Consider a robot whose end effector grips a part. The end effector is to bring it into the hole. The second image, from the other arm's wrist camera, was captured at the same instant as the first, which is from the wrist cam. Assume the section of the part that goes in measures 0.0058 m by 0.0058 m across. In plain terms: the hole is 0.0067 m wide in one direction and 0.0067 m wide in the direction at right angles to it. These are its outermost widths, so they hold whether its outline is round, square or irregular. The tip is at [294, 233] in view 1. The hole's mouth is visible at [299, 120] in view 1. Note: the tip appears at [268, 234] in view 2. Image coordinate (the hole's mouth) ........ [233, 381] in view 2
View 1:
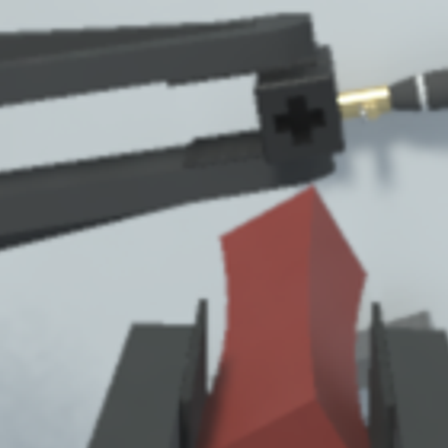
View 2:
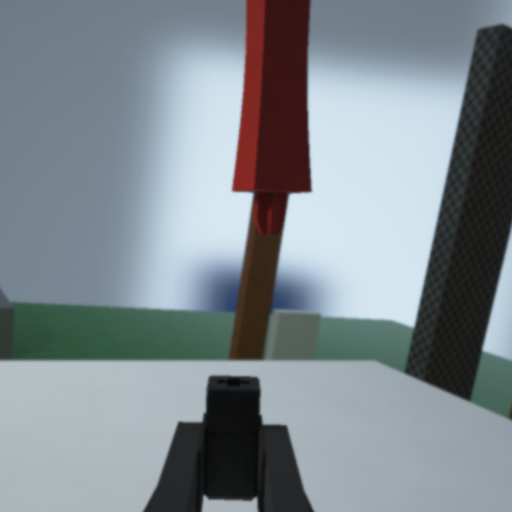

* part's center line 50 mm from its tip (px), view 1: [288, 417]
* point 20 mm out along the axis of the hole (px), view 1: [299, 158]
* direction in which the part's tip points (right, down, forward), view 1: [-0.01, -0.21, 0.98]
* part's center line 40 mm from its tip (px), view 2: [277, 10]
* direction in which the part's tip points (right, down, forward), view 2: [-0.03, 0.98, 0.18]
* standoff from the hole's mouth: 0.030 m
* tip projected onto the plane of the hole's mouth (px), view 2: [262, 384]
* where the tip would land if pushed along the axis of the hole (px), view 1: [295, 165]
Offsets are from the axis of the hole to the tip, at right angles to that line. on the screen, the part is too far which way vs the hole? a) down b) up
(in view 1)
a
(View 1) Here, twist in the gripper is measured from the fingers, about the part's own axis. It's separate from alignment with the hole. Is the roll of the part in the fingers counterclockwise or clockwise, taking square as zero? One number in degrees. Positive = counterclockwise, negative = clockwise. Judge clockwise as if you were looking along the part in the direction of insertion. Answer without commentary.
31
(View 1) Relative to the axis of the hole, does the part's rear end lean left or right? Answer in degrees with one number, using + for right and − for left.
0
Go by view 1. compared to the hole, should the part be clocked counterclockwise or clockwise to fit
clockwise
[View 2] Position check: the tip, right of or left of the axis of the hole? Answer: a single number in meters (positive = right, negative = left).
0.006
